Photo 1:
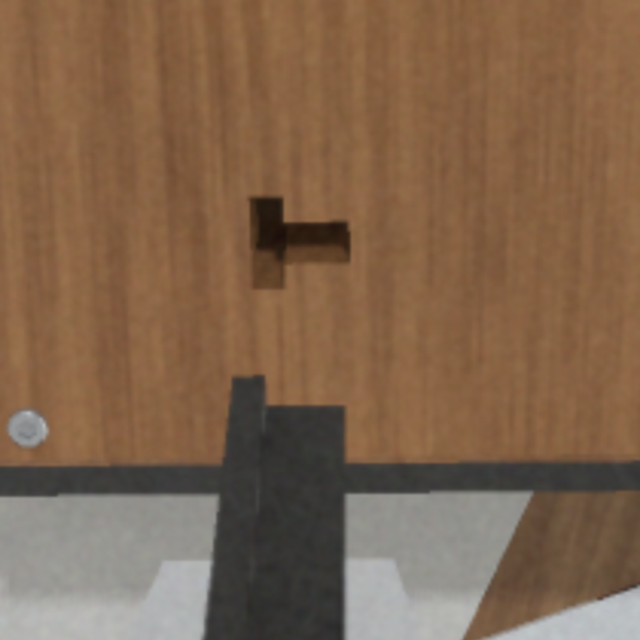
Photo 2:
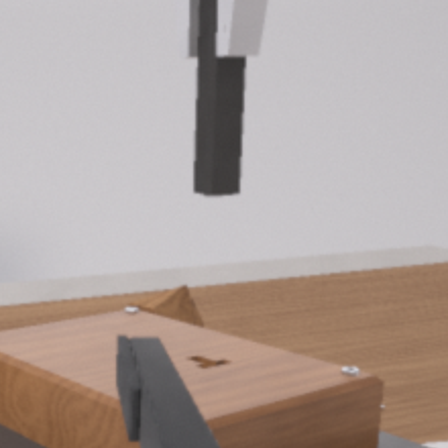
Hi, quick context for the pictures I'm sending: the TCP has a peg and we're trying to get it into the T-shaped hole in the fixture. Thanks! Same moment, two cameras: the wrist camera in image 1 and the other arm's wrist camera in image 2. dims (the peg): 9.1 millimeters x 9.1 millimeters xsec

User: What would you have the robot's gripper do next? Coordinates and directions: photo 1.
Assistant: It's lined up and straight, so guide it straight in.
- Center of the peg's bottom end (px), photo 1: [290, 424]
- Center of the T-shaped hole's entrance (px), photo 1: [300, 243]
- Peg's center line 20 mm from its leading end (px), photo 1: [284, 541]
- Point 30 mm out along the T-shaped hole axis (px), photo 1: [293, 367]
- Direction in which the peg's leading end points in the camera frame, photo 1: [0.03, -0.43, 0.90]
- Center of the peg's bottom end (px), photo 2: [212, 194]
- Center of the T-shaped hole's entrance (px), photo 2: [204, 361]
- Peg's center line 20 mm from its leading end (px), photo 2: [215, 106]
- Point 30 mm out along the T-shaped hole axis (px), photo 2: [209, 240]
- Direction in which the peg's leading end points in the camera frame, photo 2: [0.01, 0.96, 0.28]
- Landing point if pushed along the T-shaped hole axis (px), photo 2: [205, 361]
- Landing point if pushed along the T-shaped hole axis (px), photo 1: [299, 245]
